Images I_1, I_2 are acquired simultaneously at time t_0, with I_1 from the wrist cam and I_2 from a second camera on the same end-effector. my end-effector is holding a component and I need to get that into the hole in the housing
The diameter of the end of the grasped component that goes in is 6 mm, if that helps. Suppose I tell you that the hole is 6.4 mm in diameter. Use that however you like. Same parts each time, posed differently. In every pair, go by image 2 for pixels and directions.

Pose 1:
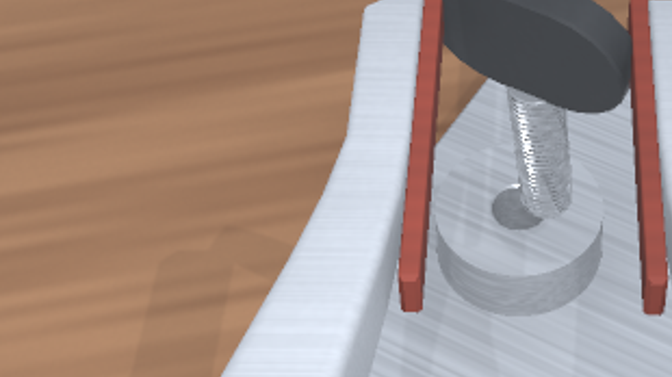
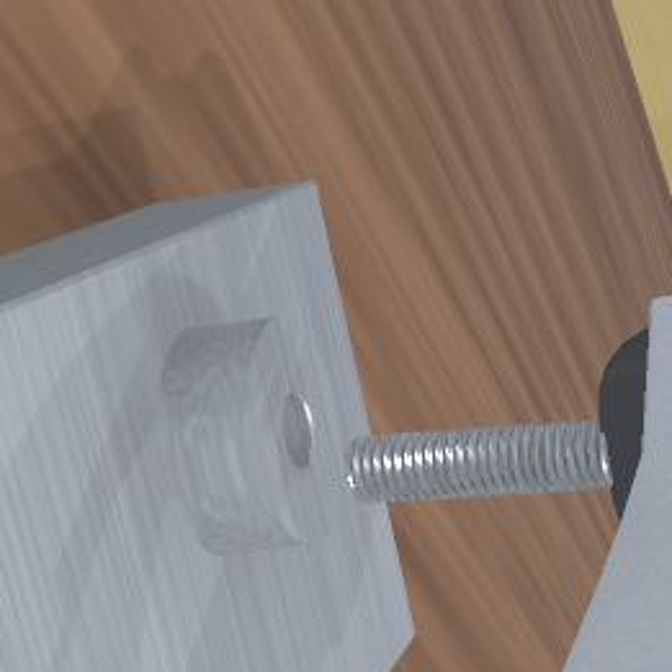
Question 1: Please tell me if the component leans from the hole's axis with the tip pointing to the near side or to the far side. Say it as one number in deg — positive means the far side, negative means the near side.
9
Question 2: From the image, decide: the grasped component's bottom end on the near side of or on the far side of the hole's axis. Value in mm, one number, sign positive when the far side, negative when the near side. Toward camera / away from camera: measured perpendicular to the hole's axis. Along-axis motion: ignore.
0.3
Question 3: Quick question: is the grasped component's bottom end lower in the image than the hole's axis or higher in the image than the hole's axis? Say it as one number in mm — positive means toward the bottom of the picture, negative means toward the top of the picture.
4.0
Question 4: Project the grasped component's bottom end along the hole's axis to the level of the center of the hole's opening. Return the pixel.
x=306, y=476

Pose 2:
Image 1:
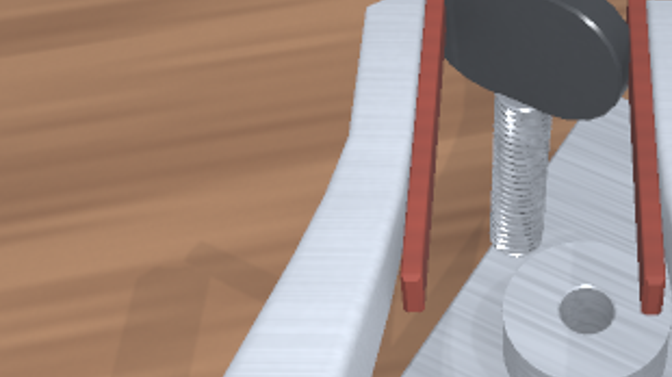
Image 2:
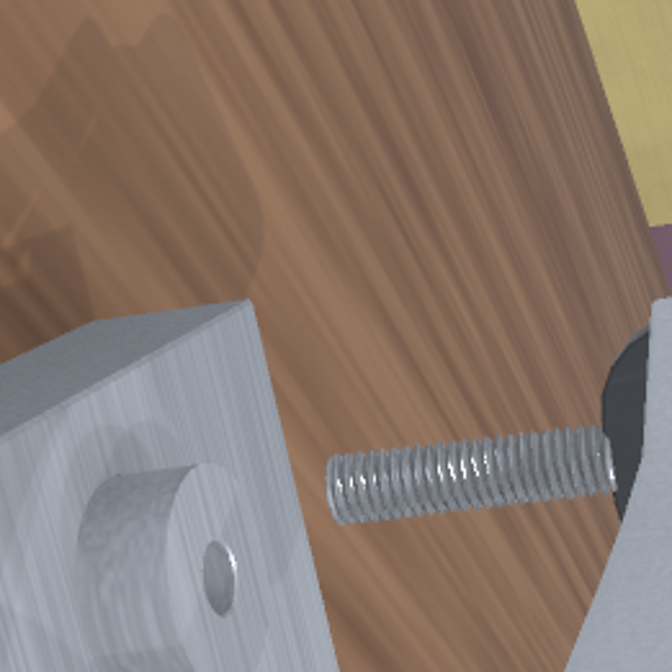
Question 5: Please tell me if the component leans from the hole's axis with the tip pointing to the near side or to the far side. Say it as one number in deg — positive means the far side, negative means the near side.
-3
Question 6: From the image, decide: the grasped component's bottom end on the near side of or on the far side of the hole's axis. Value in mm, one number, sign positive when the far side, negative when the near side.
-5.6
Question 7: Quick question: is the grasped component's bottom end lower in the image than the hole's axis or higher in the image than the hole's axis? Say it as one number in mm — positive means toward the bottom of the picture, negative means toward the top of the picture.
-6.1
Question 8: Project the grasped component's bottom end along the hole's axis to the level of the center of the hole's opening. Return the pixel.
x=183, y=509

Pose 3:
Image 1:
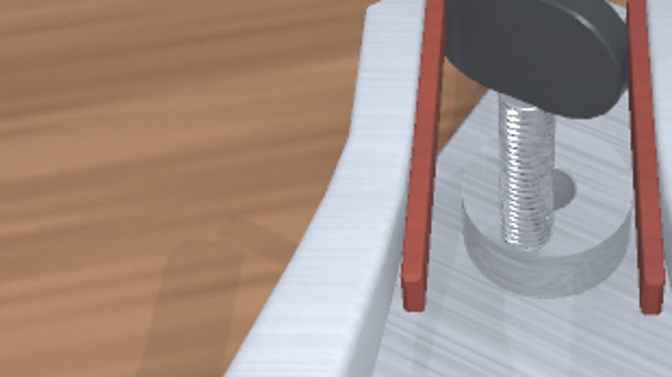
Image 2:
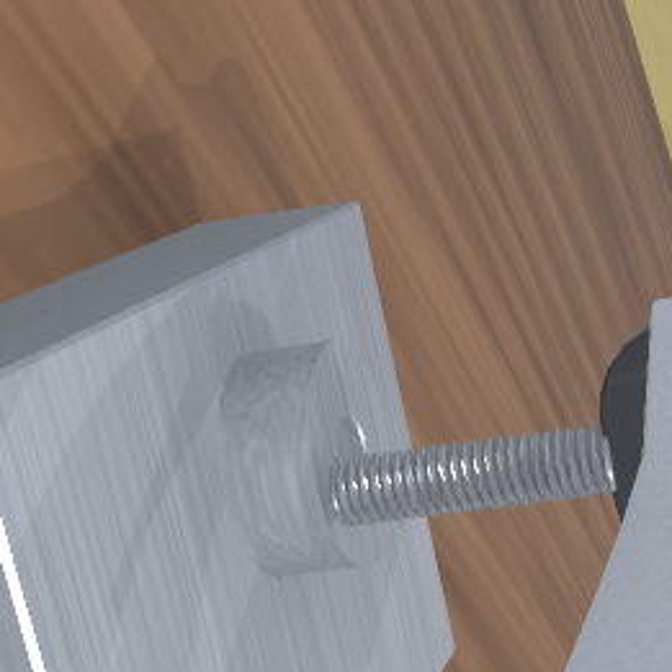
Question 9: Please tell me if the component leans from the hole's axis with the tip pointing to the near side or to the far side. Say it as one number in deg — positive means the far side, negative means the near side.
0
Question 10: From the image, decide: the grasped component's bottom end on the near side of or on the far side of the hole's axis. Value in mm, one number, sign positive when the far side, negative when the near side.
-6.9
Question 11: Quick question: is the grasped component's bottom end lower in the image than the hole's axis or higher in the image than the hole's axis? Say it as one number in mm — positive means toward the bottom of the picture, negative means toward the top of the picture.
3.2
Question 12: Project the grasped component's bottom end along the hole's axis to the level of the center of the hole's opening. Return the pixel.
x=329, y=493

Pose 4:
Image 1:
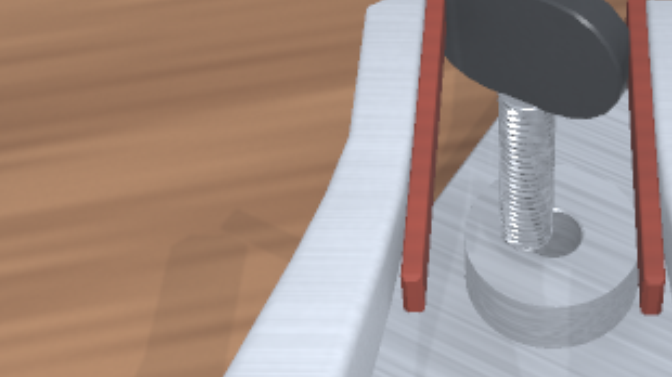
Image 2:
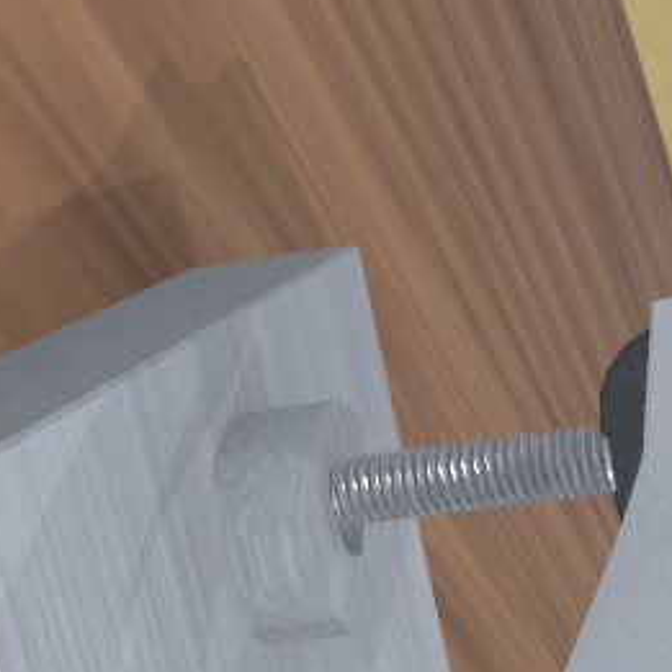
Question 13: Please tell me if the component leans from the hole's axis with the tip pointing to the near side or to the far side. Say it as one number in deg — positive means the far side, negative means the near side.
0
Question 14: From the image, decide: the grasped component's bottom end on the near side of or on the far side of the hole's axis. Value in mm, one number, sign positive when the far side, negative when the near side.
-2.1
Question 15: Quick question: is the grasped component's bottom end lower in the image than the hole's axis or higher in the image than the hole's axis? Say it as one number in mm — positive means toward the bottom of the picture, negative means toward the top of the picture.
-2.1
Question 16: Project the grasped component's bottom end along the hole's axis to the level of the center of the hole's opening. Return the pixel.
x=340, y=492

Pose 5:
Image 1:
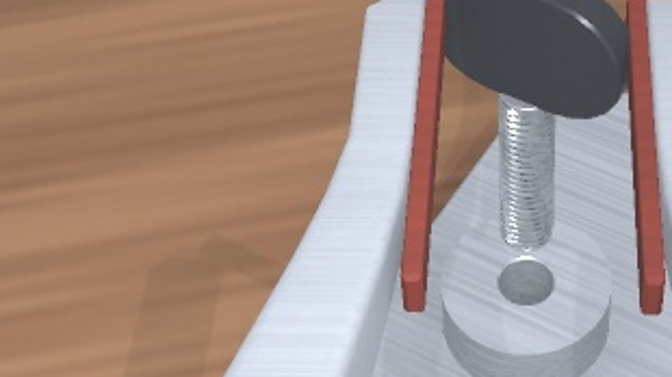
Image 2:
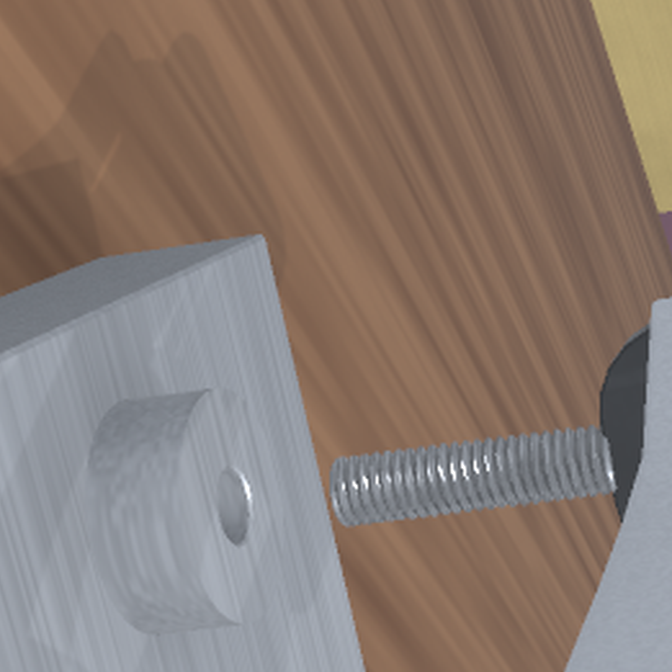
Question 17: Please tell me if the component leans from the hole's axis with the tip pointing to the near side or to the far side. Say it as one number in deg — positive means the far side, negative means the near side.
0
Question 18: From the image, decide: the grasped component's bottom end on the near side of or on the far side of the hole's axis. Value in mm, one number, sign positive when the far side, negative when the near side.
0.0
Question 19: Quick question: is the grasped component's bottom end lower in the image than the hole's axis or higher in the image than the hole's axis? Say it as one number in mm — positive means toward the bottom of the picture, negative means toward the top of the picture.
0.0
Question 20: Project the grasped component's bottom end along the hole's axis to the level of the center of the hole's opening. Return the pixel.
x=235, y=505
